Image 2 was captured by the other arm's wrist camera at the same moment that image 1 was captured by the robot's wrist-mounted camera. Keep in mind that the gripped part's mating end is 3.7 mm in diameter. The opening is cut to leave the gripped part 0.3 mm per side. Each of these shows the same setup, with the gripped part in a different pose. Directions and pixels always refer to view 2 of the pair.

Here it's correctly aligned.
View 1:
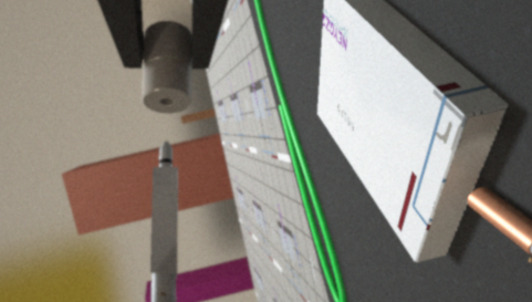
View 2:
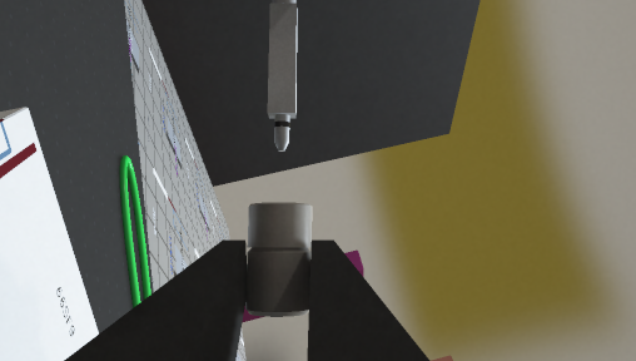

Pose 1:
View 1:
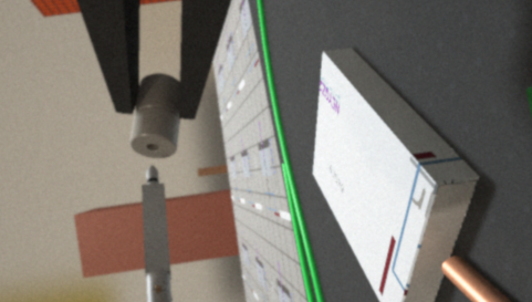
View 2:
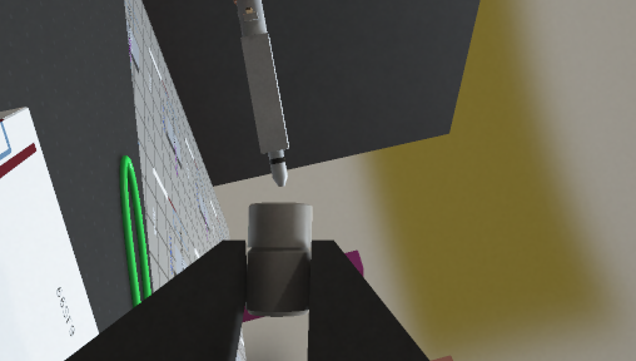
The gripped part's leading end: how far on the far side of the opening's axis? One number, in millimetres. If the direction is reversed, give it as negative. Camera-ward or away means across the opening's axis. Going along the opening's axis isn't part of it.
3.8

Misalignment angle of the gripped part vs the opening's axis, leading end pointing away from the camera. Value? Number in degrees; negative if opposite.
10
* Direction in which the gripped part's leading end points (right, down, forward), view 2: [0.18, 0.98, -0.08]

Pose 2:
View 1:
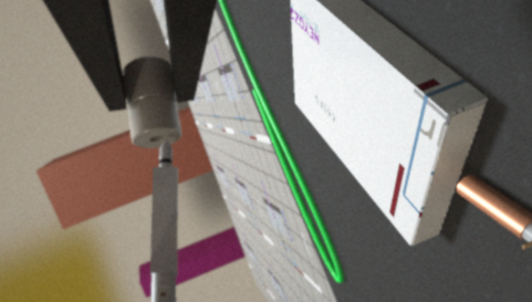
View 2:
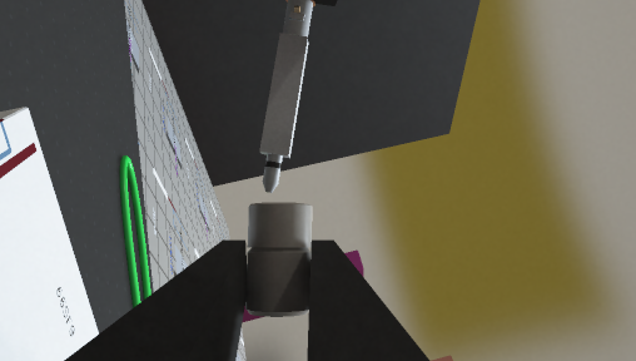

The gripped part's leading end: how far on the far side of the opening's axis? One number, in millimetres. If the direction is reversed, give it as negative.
-3.1

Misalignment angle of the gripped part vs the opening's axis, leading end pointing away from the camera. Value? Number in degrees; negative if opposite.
4
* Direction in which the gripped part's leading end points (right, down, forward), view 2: [-0.15, 0.97, -0.20]

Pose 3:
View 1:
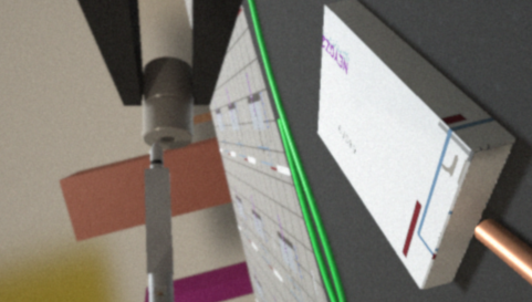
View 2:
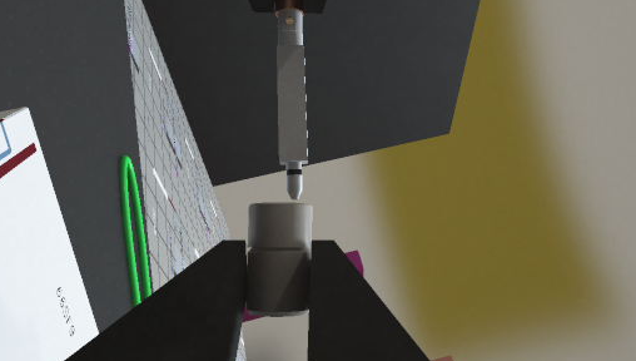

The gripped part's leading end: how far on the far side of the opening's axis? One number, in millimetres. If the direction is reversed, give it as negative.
-0.2

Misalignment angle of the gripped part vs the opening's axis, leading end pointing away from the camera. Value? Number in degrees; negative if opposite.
1
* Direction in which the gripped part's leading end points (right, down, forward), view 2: [0.04, 0.97, -0.24]

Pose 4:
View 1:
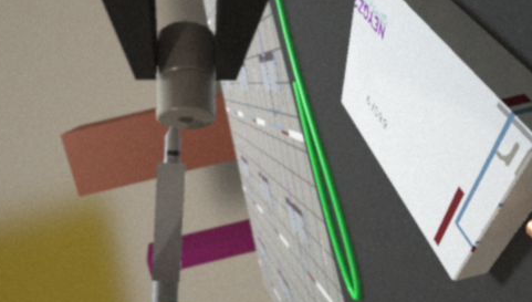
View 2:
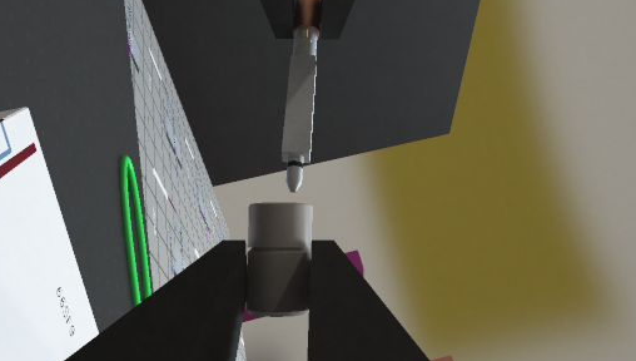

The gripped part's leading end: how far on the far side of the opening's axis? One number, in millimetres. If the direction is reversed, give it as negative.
-2.7

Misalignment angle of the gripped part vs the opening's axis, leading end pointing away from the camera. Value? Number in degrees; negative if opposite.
-17
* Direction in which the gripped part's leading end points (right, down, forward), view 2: [-0.05, 0.85, -0.53]
